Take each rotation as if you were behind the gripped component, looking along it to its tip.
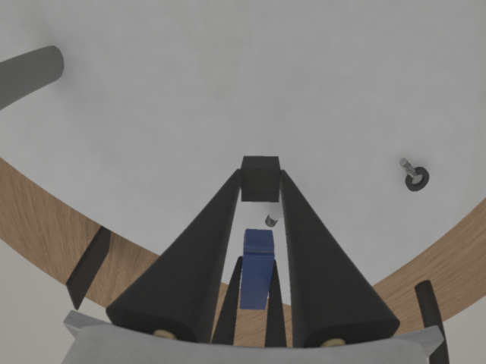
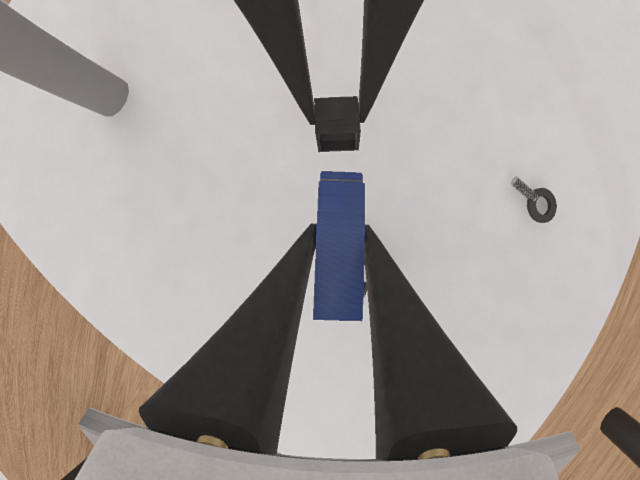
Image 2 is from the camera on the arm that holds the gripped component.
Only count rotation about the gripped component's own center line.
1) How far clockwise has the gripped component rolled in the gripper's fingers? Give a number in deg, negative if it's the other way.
3
